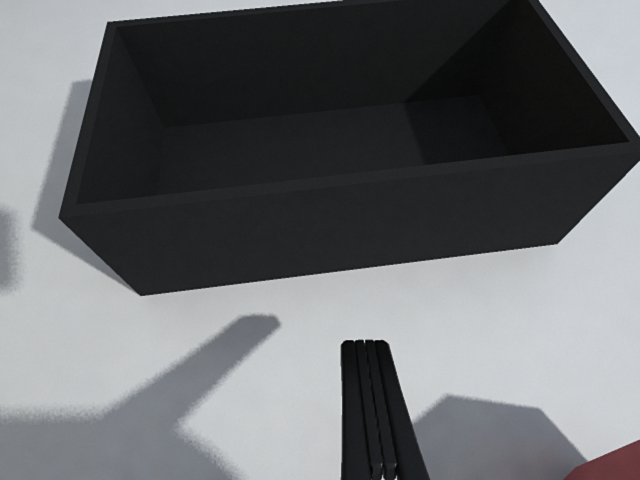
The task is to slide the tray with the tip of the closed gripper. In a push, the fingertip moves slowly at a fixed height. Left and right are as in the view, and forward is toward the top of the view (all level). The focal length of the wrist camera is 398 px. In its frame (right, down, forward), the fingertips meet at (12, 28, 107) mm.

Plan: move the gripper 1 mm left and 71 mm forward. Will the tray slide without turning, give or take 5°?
Yes.

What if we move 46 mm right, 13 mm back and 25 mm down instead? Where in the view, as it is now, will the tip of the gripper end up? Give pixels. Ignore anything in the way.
(511, 411)

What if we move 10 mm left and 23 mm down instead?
(326, 365)

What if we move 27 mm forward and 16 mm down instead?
(356, 279)

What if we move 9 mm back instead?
(366, 381)
